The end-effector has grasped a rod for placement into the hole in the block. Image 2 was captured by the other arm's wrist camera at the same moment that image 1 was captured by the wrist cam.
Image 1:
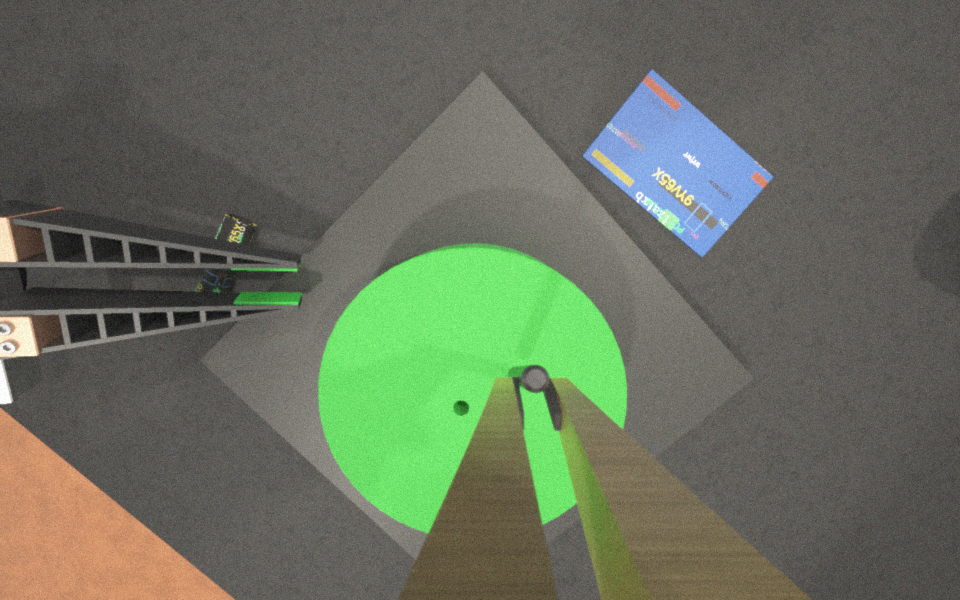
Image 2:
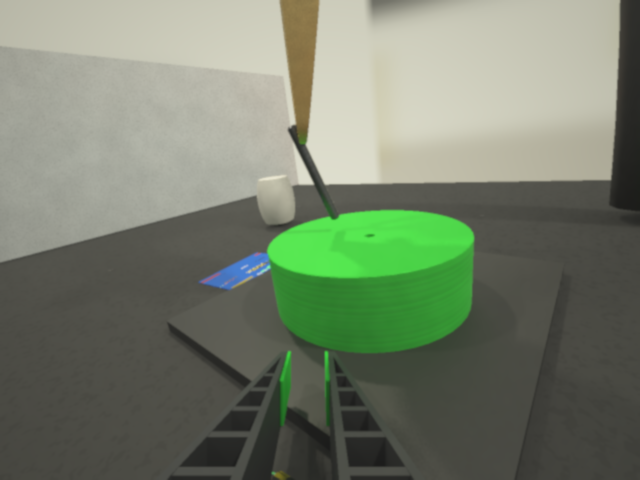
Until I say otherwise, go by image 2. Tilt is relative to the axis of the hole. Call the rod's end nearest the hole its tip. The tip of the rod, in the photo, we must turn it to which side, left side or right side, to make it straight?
left
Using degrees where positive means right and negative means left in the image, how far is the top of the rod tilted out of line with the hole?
-19°
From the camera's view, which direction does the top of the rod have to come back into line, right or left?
Right
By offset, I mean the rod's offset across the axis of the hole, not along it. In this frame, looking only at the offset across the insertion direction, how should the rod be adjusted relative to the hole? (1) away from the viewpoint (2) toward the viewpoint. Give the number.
2
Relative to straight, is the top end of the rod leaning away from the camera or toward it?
It leans 3 degrees toward the camera.
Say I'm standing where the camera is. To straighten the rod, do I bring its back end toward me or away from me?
Away
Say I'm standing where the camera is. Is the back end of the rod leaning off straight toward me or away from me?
Toward
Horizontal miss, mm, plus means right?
-23.1 mm
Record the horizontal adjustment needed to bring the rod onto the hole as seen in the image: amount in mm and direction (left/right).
23.1 mm right
